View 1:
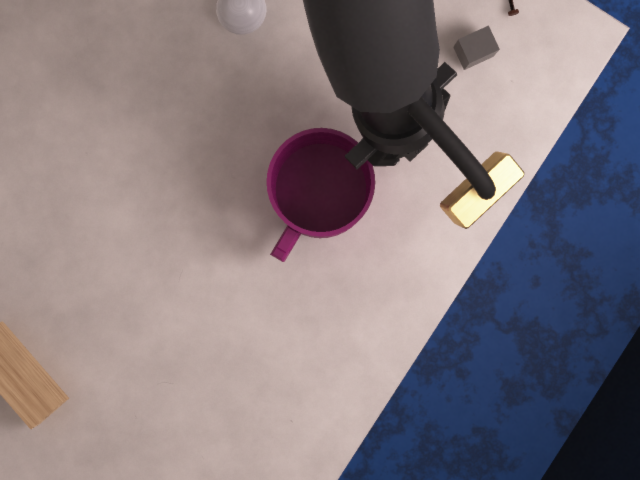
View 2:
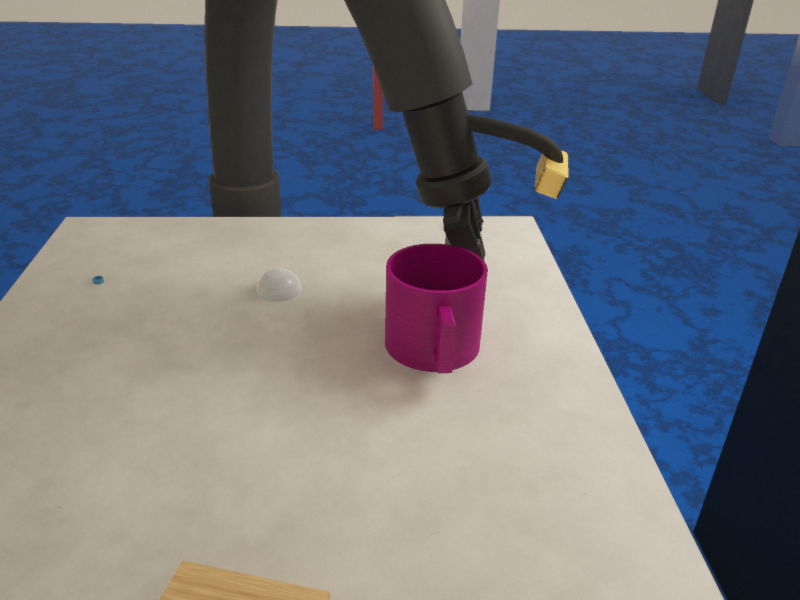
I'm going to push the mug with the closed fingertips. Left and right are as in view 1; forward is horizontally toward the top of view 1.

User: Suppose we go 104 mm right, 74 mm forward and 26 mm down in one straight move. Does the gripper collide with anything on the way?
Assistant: No
